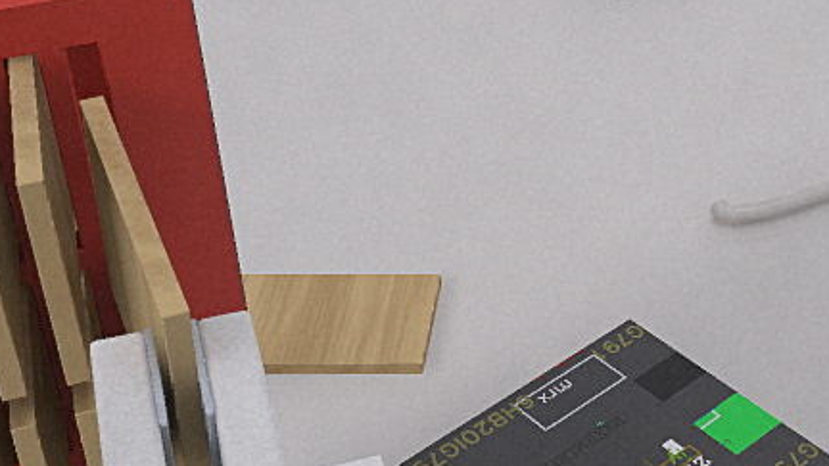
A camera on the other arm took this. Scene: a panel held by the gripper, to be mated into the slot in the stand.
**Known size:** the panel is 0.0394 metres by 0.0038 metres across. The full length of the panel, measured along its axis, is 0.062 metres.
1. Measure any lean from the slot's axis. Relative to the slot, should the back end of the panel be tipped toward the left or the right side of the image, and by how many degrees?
Toward the left side, 6 degrees
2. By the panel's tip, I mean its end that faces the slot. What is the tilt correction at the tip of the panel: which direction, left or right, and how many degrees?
Right, 6°
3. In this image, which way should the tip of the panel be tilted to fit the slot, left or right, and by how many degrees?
Right, 6 degrees
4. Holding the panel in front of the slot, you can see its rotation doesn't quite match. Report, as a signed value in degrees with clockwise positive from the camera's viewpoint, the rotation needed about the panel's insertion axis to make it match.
-2 degrees
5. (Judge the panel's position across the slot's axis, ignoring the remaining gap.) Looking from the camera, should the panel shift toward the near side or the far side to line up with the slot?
Near side
